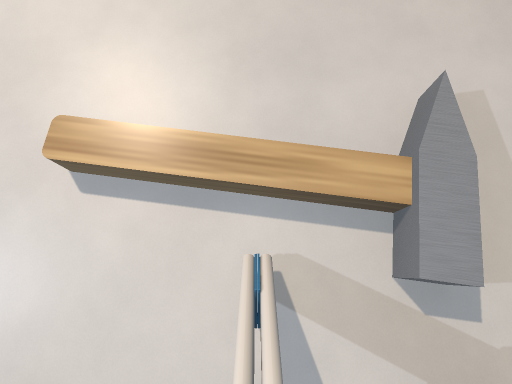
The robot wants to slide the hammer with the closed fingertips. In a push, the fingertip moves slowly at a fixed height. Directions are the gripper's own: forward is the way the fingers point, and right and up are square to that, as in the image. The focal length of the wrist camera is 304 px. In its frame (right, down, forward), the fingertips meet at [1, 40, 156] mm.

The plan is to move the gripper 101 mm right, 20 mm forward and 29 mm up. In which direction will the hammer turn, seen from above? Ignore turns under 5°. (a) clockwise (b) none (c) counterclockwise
c
